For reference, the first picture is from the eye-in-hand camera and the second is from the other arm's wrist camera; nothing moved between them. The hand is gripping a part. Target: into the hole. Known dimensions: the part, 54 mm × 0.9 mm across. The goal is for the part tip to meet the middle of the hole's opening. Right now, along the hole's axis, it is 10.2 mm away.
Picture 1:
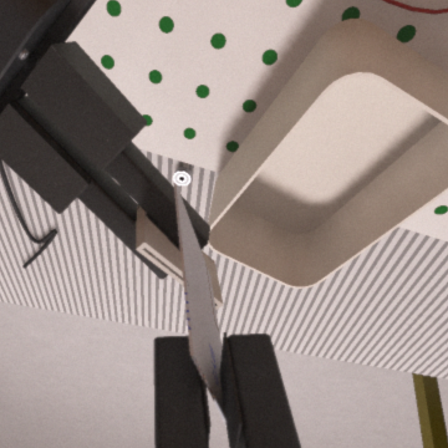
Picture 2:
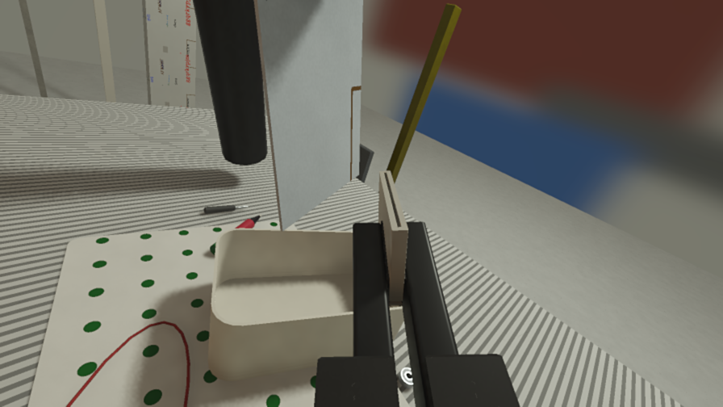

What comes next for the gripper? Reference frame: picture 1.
Swing the part's back end 3° closer to the camera, pivoting on its tip. Turn it 25° counterclockwise, as seen from its back end. Move the part 8.0 mm left and 33.3 mm farther from the camera. Then push it straight in.
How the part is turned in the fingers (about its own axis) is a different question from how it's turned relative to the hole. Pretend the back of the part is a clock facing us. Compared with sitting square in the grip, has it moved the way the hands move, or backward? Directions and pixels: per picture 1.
It has moved backward, 18°.
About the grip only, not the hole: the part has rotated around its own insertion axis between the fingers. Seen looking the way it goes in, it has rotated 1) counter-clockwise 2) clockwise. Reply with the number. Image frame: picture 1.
1
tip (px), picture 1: x=193, y=233
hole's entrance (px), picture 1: x=182, y=278
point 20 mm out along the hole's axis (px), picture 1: x=185, y=305
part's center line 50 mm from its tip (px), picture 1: x=205, y=318
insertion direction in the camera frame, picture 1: [-0.02, -0.68, 0.73]
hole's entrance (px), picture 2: x=390, y=194
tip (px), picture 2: x=327, y=197
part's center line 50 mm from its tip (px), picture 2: x=323, y=41
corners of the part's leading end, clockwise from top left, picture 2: x=283, y=229, x=355, y=175, x=357, y=176, x=285, y=229
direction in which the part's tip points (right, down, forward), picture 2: [-0.02, 0.90, 0.44]
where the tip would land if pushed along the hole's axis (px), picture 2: x=329, y=221
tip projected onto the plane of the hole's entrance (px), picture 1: x=191, y=220
